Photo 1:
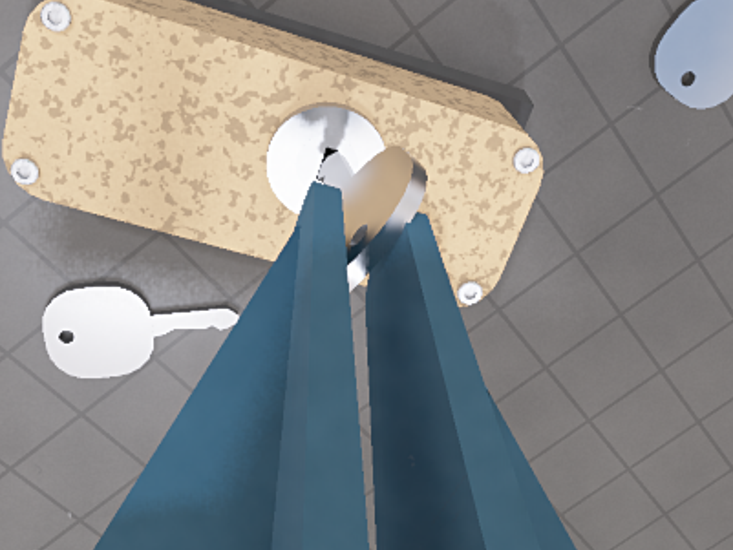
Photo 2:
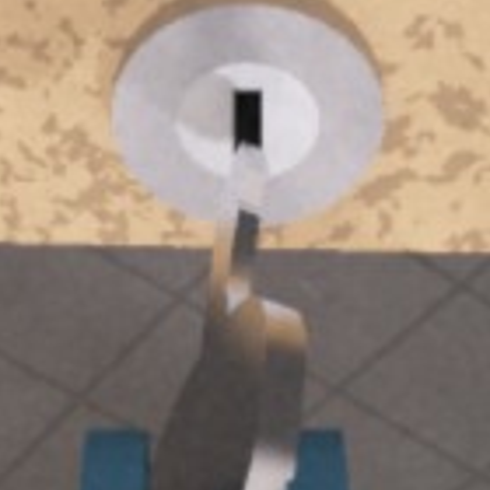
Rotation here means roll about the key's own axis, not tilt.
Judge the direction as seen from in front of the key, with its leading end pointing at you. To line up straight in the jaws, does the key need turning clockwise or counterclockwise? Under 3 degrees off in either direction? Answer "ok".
Clockwise
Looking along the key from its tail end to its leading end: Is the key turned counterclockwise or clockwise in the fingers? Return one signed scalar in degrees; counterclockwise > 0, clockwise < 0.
-22
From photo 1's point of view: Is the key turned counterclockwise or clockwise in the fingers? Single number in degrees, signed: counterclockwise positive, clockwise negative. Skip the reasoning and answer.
-22
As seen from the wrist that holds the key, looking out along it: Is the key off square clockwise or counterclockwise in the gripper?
Clockwise
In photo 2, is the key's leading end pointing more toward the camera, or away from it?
Away
